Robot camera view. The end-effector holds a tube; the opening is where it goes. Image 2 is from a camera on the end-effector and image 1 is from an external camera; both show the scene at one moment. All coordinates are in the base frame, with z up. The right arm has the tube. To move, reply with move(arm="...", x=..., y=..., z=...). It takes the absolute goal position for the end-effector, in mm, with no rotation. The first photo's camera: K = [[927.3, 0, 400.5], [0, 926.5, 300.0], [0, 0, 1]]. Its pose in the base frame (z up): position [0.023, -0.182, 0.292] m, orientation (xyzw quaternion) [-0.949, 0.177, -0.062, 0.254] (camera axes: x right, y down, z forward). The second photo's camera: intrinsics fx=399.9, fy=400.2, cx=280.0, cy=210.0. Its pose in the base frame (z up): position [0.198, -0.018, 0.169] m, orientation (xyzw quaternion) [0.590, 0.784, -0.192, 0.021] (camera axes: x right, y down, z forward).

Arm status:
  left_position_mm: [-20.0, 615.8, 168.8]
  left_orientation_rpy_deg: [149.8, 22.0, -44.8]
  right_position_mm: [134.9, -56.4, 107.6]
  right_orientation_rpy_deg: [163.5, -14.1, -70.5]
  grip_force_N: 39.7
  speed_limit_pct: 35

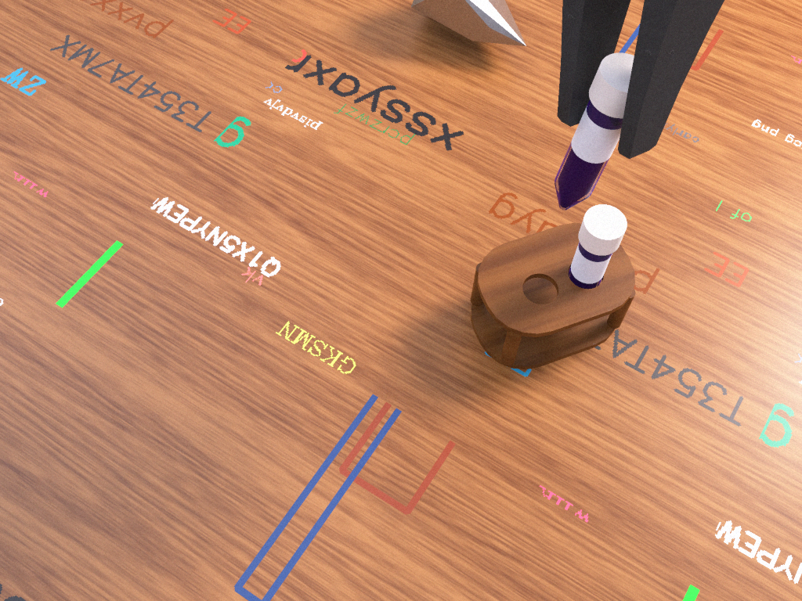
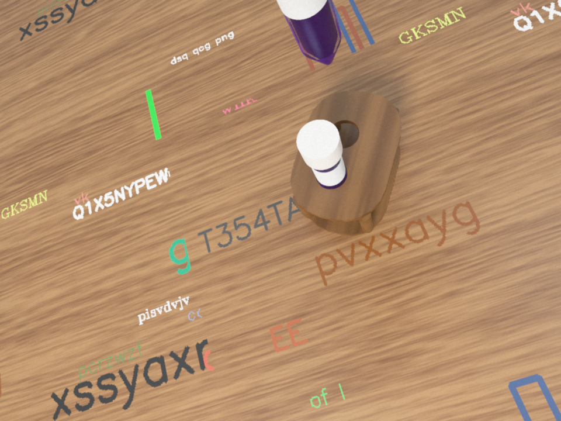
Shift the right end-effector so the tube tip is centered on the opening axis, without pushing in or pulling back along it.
move(arm="right", x=135.1, y=-57.1, z=107.6)
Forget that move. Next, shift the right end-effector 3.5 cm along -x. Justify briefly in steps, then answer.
Now at [134.9, -56.4, 107.6]
Move by [-35.0, 0.0, 0.0]
x: 134.9 - 35.0 = 99.9
y: -56.4 + 0.0 = -56.4
z: 107.6 + 0.0 = 107.6
So: move(arm="right", x=99.9, y=-56.4, z=107.6)
